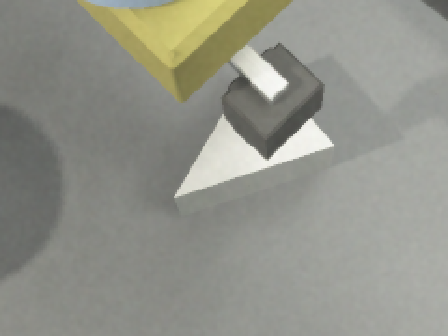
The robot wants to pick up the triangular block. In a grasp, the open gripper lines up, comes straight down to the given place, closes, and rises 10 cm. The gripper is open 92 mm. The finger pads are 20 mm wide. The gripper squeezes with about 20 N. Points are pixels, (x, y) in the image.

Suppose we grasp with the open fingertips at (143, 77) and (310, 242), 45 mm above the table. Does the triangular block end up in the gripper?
No
